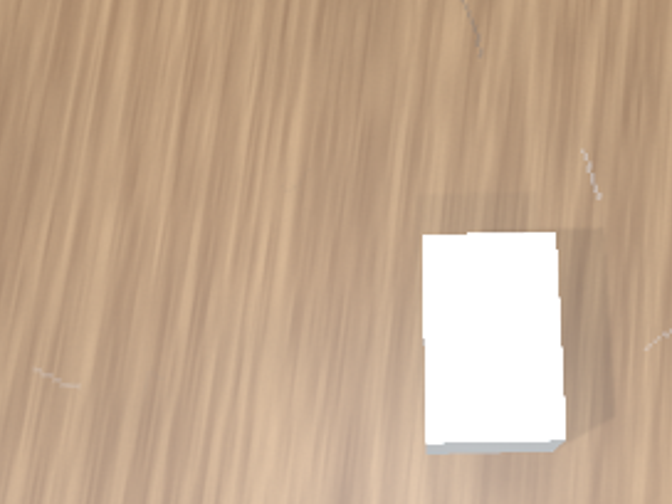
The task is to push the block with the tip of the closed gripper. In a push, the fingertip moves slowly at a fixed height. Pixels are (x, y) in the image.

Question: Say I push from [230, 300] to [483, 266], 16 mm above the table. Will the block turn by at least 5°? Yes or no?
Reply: Yes
